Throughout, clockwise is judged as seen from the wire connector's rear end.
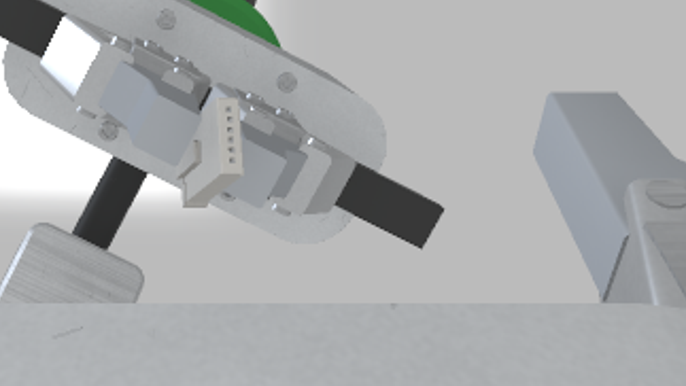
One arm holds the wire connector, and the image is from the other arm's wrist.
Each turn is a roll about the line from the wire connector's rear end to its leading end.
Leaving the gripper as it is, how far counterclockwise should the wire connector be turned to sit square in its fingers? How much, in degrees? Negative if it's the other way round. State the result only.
+25

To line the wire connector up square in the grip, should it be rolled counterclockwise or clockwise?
Counterclockwise

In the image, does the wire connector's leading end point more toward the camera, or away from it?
Toward
